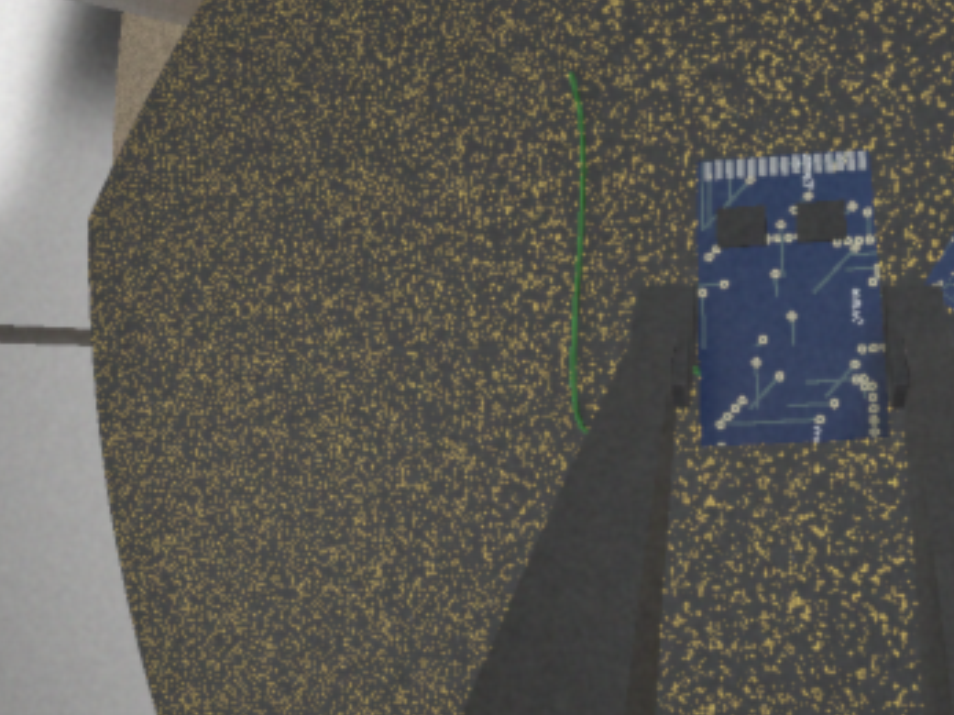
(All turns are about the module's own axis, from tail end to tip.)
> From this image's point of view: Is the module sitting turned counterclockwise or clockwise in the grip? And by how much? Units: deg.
4 deg counterclockwise

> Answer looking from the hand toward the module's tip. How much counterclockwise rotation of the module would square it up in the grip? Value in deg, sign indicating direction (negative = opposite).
-4

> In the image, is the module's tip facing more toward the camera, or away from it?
Away

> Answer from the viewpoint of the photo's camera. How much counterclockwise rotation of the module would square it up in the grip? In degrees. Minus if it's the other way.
-4
